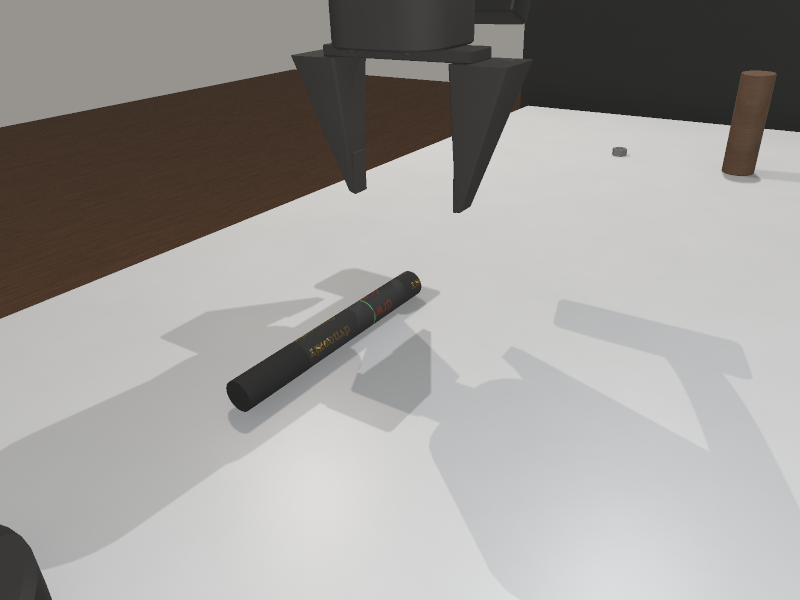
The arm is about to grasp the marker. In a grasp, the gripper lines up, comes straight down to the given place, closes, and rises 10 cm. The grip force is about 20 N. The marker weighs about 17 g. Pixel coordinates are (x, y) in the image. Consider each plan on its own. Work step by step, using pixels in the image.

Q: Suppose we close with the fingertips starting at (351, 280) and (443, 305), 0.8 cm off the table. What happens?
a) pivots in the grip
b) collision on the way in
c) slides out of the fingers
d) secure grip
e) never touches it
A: Way in: clear.
The fingers overlap it by 0.8 cm from their tips.
Width at the pads: 1.5 cm
Once gripped, the pads press on it about 5° from head-on.
Weight: about 17 g
Center of mass: (336, 332), 5.5 cm horizontally from the middle of where it's gripped
The pads can hold that.
Answer: d

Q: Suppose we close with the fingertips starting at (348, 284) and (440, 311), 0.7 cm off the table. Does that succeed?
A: Way in: clear.
The fingers overlap it by 0.9 cm from their tips.
Width at the pads: 1.5 cm
Once gripped, the pads press on it head-on.
Weight: about 17 g
Center of mass: (336, 332), 5.1 cm horizontally from the middle of where it's gripped
The pads can hold that.
Answer: Yes

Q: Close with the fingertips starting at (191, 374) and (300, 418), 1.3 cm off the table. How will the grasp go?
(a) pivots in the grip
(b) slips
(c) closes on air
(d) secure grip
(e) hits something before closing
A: Way in: clear.
The fingers overlap it by 0.3 cm from their tips.
They meet a corner or a slope.
That's too steep for friction to hold.
Answer: b

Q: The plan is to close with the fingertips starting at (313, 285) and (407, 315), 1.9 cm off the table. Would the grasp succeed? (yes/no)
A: Way in: clear.
Between the pads: nothing. They close 0.3 cm short of it.
Answer: no

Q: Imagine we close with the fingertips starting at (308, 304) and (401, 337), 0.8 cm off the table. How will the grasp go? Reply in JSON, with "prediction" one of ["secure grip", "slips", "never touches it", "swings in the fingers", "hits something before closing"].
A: Way in: clear.
The fingers overlap it by 0.8 cm from their tips.
Width at the pads: 1.5 cm
Once gripped, the pads press on it about 5° from head-on.
Weight: about 17 g
Center of mass: (336, 332), 1.5 cm horizontally from the middle of where it's gripped
The pads can hold that.
Answer: {"prediction": "secure grip"}

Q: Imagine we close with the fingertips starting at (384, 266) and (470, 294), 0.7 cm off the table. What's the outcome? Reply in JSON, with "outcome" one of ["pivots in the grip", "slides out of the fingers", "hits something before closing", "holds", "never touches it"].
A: Way in: clear.
Between the pads: nothing. They close 0.4 cm to the side of it.
Answer: {"outcome": "never touches it"}

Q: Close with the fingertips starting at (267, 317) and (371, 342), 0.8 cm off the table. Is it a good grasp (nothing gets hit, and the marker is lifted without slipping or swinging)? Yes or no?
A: Way in: clear.
The fingers overlap it by 0.8 cm from their tips.
Width at the pads: 1.6 cm
Once gripped, the pads press on it about 5° from head-on.
Weight: about 17 g
Center of mass: (336, 332), 0.1 cm horizontally from the middle of where it's gripped
The pads can hold that.
Answer: Yes

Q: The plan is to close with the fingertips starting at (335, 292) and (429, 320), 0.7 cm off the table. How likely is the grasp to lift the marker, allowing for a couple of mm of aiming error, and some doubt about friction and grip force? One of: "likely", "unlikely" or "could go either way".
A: Way in: clear.
The fingers overlap it by 1.0 cm from their tips.
Width at the pads: 1.5 cm
Once gripped, the pads press on it head-on.
Weight: about 17 g
Center of mass: (336, 332), 3.9 cm horizontally from the middle of where it's gripped
The pads can hold that.
Answer: likely
